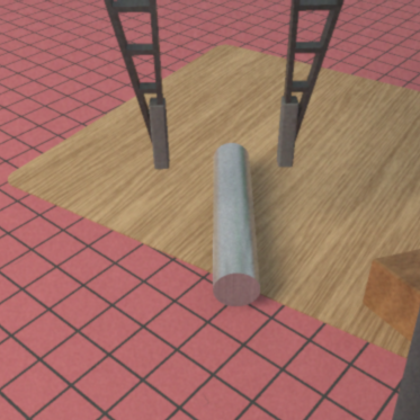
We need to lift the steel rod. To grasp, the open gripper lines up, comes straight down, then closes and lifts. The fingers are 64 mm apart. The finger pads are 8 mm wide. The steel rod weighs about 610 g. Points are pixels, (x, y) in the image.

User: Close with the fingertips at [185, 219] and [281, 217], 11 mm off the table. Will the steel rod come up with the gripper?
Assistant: Yes
